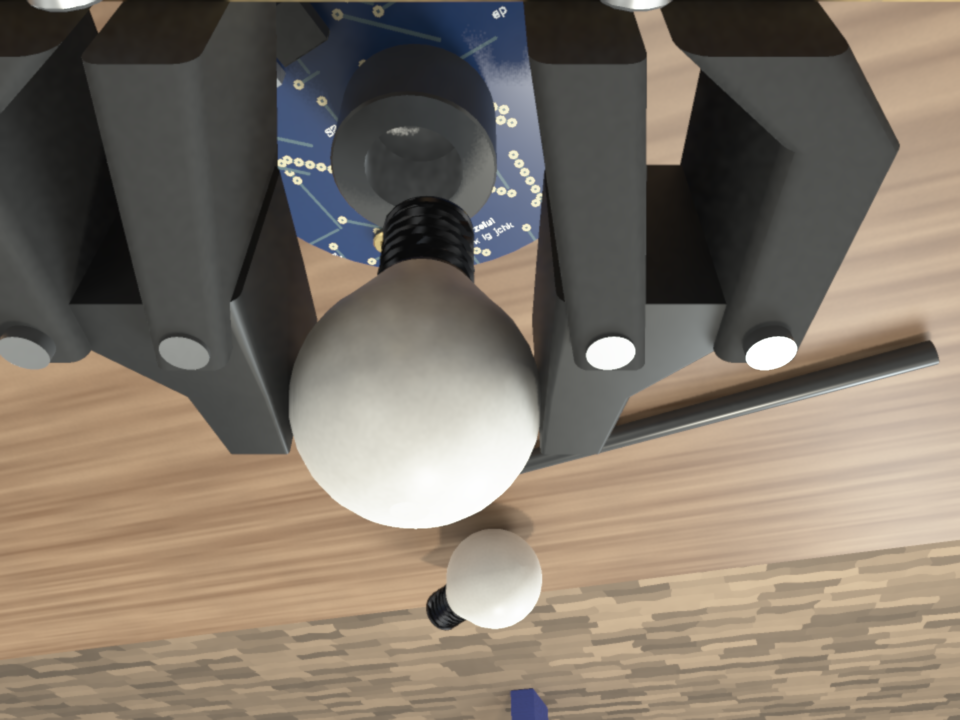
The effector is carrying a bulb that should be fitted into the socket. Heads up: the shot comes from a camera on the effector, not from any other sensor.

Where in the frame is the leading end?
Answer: (429, 230)
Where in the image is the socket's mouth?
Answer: (413, 170)
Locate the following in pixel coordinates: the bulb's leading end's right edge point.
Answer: (473, 234)
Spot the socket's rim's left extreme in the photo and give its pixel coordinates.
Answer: (364, 165)
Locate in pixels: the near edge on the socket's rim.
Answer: (417, 126)
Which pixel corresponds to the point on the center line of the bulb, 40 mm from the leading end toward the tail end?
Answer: (413, 456)
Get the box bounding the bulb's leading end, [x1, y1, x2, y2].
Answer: [384, 194, 473, 263]
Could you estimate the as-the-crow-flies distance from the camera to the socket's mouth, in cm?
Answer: 11.7 cm
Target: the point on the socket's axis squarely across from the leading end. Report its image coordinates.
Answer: (410, 206)
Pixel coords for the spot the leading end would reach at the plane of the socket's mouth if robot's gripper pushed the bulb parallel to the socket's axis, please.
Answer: (432, 194)
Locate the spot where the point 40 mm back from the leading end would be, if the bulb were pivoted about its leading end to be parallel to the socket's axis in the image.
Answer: (413, 450)
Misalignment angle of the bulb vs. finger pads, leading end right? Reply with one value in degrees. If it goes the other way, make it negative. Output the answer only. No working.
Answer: 0
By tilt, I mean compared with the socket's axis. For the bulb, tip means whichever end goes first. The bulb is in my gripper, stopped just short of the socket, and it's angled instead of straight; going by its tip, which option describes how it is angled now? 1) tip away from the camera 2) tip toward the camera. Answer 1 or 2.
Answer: 2
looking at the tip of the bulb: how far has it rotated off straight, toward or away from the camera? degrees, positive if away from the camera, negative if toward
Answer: -2°
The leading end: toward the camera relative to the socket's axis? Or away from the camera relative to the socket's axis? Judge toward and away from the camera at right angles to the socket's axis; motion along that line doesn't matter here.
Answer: Away
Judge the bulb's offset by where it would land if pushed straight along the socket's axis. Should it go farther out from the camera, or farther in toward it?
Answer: Farther in toward the camera, 4.0 mm.
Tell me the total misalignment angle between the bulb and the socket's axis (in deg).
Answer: 2°
